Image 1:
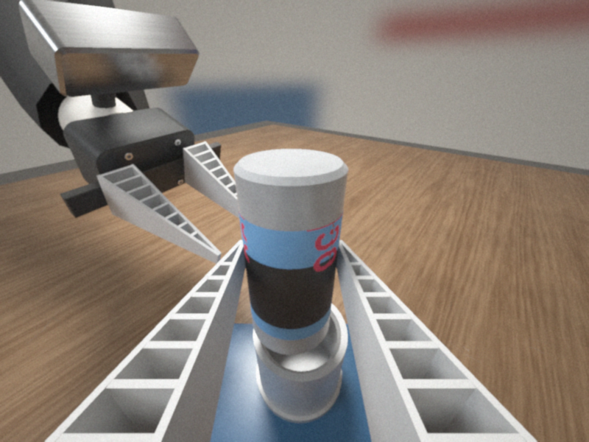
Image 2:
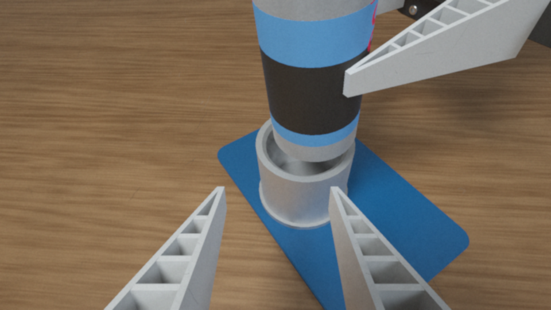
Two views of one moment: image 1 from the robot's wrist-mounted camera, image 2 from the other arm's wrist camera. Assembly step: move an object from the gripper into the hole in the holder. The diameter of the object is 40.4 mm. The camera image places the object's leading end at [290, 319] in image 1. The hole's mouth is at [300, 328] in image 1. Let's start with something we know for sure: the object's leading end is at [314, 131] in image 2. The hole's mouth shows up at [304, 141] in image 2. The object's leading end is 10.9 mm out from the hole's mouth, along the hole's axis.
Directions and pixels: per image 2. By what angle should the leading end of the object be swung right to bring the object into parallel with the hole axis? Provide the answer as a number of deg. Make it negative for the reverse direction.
-3
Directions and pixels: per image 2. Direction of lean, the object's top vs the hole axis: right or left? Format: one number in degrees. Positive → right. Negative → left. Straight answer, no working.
-3
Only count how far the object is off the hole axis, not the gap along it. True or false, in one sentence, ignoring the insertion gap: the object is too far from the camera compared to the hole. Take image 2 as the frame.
False, it is not too far from the camera.
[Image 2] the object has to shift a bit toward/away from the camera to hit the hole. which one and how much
away, 3.1 mm
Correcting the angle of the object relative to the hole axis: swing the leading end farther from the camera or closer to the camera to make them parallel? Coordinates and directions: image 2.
Closer
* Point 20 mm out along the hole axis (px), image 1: [300, 306]
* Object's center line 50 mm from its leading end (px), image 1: [290, 242]
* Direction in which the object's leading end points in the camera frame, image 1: [0.00, 0.87, 0.48]
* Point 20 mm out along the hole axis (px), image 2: [306, 113]
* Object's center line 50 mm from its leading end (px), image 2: [314, 40]
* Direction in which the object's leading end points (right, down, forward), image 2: [0.10, 0.60, 0.79]
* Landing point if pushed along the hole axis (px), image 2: [312, 146]
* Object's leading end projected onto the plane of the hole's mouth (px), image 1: [291, 330]
